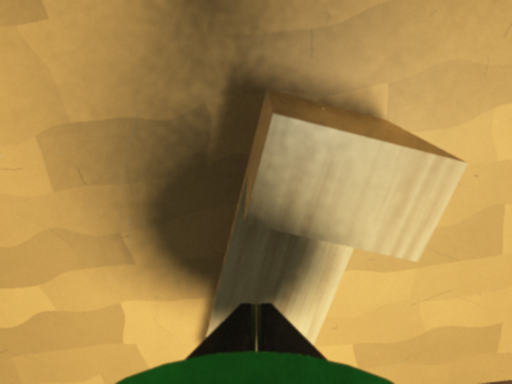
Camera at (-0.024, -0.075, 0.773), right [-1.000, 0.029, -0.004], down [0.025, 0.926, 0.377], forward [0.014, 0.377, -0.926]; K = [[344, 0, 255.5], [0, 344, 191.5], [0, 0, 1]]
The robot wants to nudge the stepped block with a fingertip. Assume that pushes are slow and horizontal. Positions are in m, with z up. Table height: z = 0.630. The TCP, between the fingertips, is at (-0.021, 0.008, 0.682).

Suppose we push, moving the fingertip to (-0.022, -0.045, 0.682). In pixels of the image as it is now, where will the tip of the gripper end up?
(255, 168)

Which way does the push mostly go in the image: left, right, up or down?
up

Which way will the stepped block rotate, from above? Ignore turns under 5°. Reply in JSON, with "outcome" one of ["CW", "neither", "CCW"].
{"outcome": "CW"}

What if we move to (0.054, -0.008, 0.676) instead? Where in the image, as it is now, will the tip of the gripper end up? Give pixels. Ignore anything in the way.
(32, 275)

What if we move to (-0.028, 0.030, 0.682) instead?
(276, 366)

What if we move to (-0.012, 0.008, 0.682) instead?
(229, 319)

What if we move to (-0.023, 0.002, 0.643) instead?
(260, 244)
